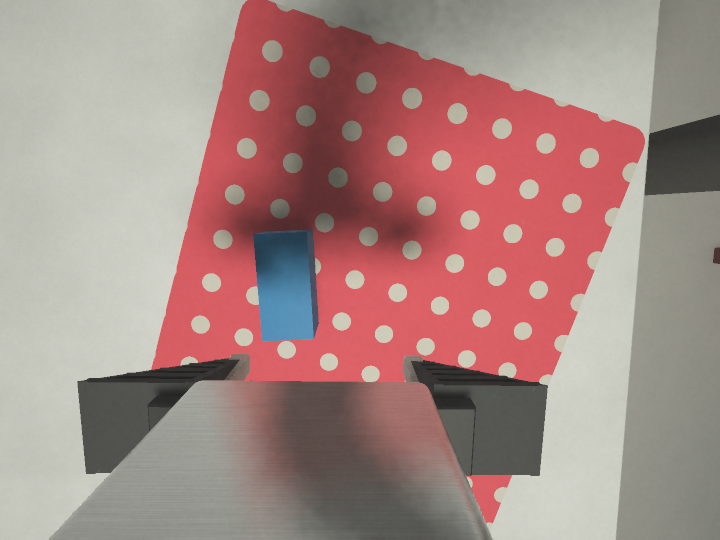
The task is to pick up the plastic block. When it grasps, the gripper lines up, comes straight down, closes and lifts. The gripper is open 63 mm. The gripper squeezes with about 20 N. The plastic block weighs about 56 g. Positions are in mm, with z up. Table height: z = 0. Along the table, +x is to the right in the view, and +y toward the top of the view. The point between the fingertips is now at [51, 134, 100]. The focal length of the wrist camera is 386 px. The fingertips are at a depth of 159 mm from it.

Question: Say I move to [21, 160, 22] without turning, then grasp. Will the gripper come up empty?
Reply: No
